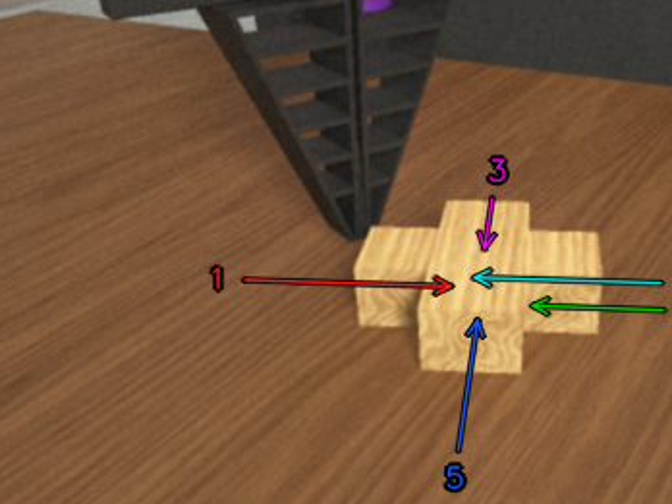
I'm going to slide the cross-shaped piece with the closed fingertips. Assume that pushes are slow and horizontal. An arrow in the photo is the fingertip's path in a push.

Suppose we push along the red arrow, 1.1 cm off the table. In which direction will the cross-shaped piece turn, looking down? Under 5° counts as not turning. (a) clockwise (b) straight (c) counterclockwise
c
